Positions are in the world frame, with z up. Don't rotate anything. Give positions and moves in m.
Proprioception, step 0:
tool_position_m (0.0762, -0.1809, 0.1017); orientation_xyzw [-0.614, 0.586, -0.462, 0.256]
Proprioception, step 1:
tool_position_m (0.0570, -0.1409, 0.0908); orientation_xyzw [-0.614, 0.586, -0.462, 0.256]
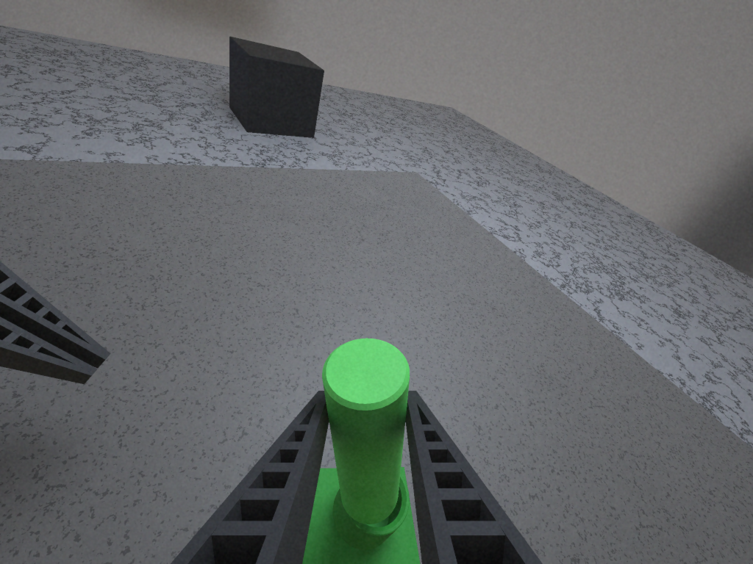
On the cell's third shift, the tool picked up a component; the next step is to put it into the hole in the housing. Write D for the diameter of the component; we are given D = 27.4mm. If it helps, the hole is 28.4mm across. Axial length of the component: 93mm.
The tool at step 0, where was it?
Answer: (0.0762, -0.1809, 0.1017)
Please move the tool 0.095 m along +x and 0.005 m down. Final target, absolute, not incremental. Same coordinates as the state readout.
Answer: (0.1520, -0.1409, 0.0858)
